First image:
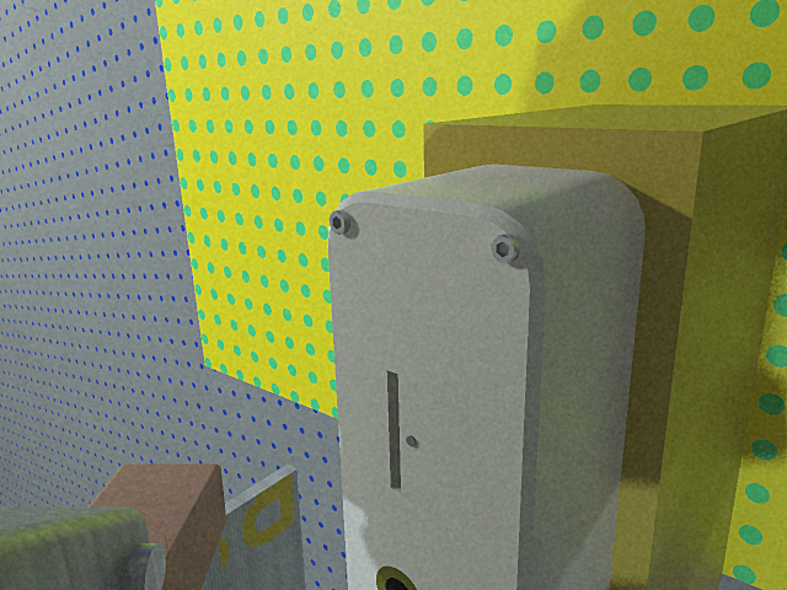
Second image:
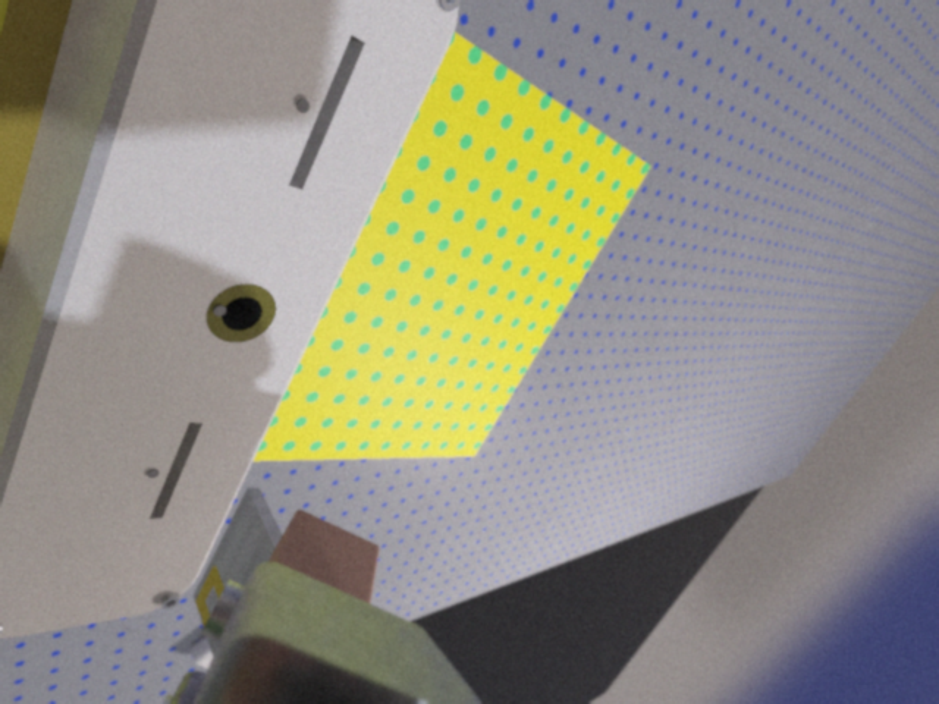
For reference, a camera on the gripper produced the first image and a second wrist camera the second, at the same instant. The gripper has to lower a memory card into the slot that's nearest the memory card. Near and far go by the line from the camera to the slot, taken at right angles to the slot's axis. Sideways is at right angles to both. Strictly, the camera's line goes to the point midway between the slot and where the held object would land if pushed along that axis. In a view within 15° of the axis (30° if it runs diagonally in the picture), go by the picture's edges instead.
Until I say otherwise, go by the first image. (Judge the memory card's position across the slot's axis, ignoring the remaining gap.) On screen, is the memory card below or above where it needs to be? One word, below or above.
below

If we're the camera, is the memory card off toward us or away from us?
away from us

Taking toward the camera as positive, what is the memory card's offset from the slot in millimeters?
-4 mm

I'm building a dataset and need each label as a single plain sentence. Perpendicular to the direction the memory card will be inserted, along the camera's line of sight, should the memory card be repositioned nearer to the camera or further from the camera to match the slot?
It should be repositioned nearer to the camera.

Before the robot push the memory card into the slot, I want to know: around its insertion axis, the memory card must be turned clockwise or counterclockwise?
Counterclockwise

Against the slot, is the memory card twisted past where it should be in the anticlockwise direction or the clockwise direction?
clockwise
